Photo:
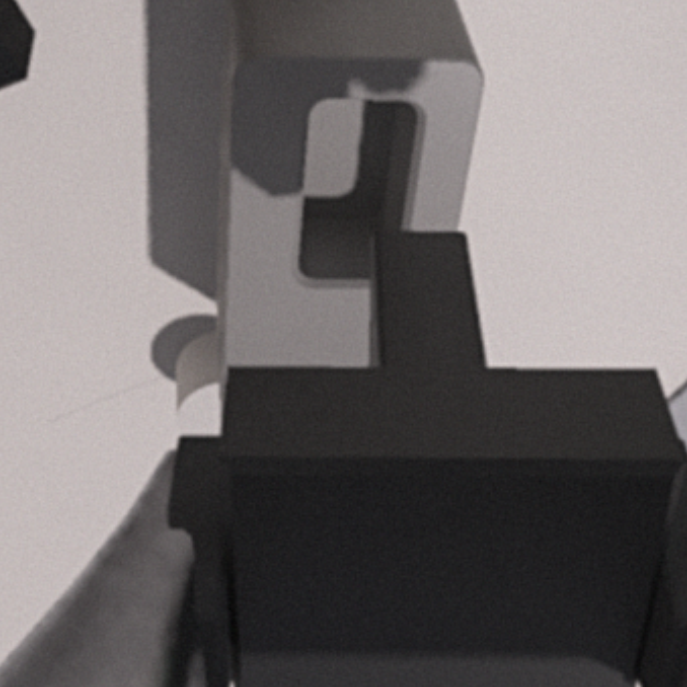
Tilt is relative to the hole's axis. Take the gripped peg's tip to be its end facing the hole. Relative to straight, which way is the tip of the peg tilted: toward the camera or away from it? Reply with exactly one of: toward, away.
away
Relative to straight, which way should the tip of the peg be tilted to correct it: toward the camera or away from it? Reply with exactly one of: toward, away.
toward
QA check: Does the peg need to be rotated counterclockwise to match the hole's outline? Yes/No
No
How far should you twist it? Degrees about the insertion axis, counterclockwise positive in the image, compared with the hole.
-4
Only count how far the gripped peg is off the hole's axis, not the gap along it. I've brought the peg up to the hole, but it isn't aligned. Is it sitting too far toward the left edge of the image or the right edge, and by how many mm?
The right edge, 4.0 mm
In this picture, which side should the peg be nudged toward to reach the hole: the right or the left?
It should be nudged toward the left.
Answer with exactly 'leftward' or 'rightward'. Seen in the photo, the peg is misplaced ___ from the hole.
rightward
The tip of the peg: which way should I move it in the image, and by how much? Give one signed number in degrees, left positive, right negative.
5°
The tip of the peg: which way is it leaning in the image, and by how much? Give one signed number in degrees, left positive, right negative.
-5°
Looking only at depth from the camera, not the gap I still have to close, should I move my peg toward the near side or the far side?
Toward the far side.
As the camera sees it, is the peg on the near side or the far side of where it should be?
the near side
